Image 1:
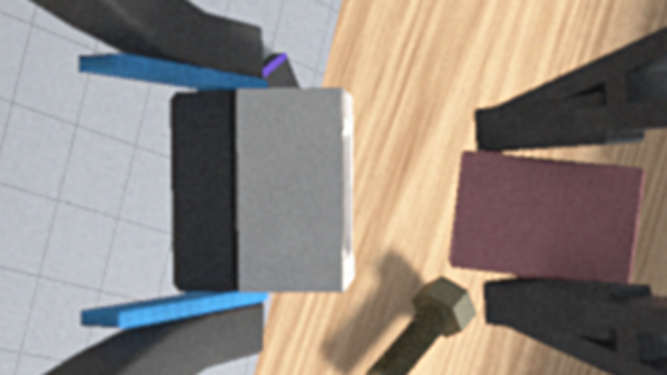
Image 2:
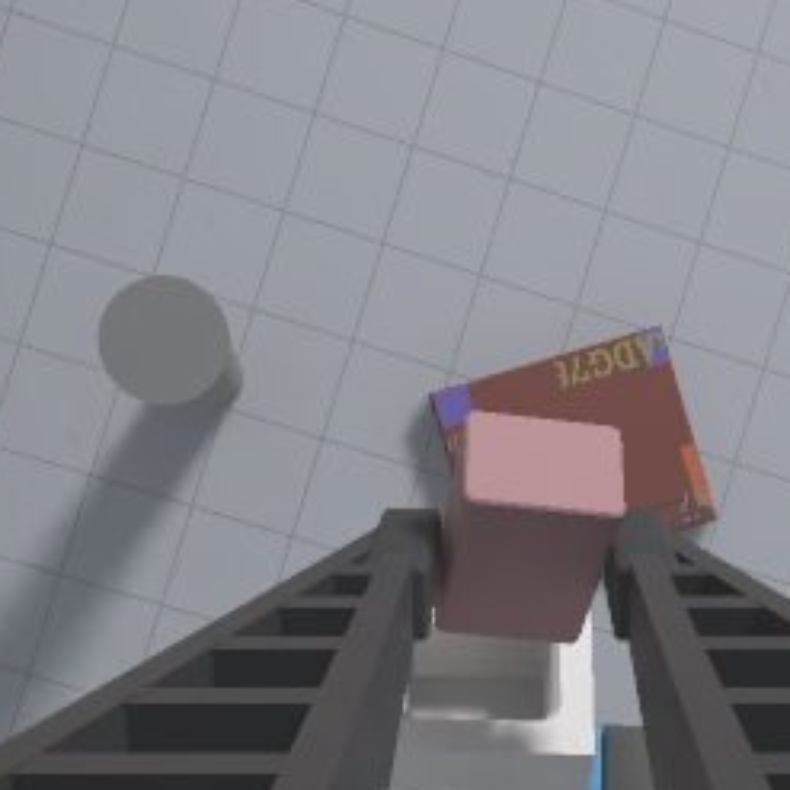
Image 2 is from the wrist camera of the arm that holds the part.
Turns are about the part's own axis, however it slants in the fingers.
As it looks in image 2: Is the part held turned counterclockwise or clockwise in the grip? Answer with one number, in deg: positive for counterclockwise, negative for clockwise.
0
